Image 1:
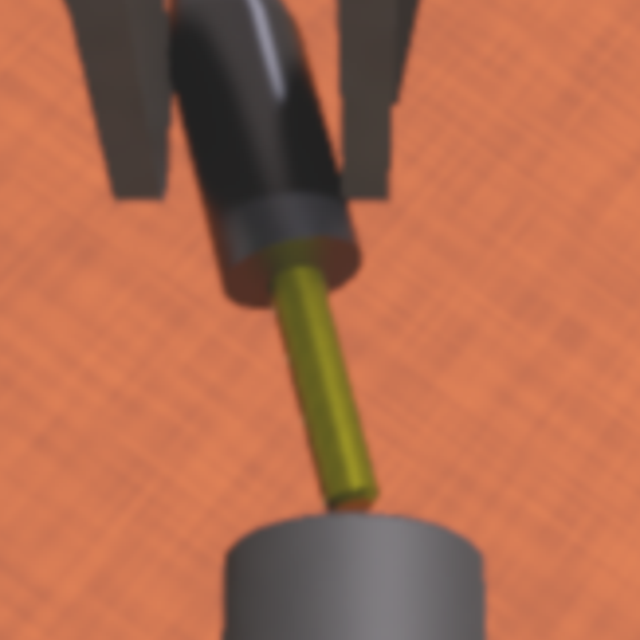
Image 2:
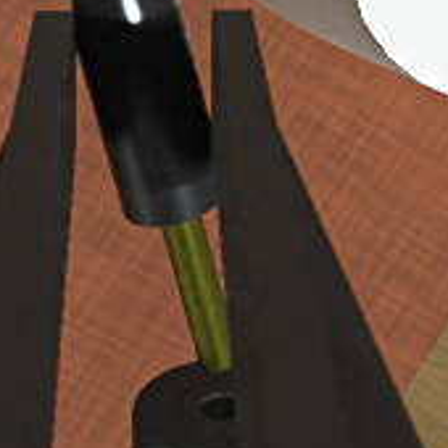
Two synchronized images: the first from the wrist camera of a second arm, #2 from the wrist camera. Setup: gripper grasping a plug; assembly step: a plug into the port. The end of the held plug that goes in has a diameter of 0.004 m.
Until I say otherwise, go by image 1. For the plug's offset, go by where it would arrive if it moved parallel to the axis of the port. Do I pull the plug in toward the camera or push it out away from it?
Pull it in toward the camera, 1.1 mm.
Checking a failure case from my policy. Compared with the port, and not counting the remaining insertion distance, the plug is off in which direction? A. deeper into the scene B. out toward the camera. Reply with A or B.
A
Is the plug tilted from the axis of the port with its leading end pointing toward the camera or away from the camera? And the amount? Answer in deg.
Toward, 0.1°
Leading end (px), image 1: [354, 508]
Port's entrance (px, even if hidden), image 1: [354, 558]
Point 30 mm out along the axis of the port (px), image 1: [357, 158]
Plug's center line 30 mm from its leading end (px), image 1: [254, 127]
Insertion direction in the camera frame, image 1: [-0.01, 0.93, -0.37]
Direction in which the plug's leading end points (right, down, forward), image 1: [0.23, 0.90, -0.36]
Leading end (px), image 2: [220, 364]
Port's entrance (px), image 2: [221, 407]
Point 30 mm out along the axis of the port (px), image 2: [223, 118]
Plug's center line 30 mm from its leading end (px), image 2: [143, 82]
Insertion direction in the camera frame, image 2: [0.00, 0.97, 0.24]
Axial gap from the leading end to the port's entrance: 4.0 mm
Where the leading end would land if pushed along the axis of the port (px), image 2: [220, 400]
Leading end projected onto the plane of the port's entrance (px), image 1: [353, 564]
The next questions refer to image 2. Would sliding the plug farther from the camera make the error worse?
Yes
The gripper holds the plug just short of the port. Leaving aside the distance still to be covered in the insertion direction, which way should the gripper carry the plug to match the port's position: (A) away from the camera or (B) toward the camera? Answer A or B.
B
